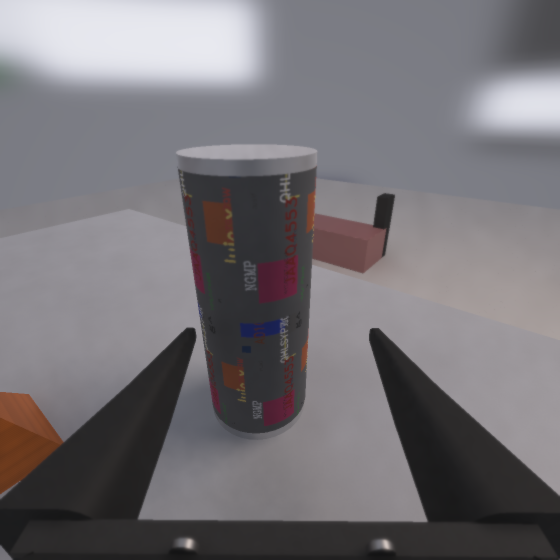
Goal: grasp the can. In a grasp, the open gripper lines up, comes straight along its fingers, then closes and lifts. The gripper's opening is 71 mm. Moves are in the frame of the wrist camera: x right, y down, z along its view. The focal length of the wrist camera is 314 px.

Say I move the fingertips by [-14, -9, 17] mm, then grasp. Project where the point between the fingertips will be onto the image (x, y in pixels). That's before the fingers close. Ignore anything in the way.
[252, 307]

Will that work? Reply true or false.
true

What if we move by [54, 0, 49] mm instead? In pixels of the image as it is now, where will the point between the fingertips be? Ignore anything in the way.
[377, 318]

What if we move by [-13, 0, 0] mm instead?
[249, 333]

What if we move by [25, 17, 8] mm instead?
[338, 368]
